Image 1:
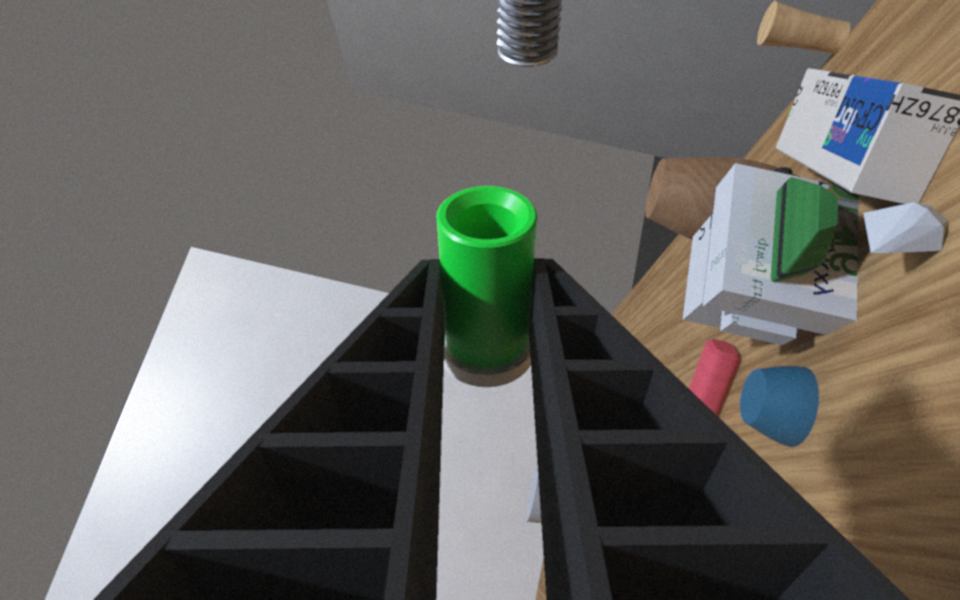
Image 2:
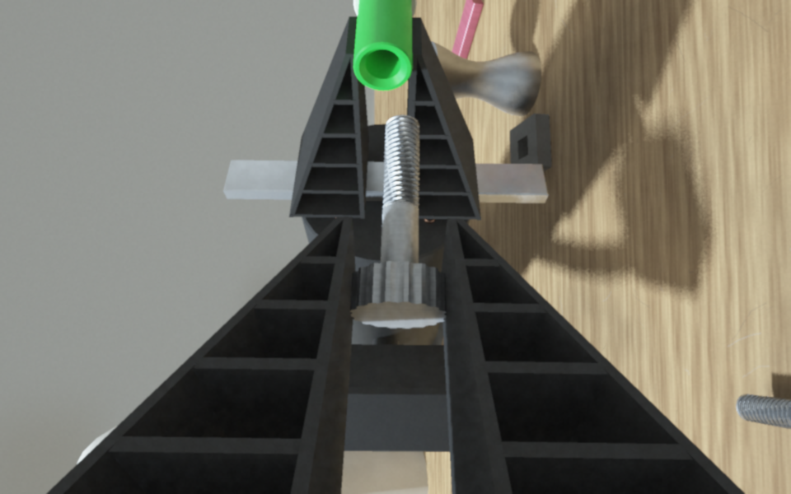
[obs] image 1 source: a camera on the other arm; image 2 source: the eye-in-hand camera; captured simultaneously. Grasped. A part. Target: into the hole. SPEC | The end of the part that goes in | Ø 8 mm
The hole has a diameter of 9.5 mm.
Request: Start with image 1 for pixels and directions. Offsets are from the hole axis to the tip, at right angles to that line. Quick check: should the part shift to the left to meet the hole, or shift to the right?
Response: It should shift to the left.

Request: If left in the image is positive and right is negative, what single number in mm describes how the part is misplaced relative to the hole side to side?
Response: -5 mm

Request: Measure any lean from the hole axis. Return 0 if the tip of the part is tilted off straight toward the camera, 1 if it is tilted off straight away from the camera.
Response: 1

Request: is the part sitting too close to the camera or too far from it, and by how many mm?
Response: too far from the camera, 3 mm

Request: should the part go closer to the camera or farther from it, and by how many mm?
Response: closer to the camera, 3 mm

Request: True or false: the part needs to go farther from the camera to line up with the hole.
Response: False
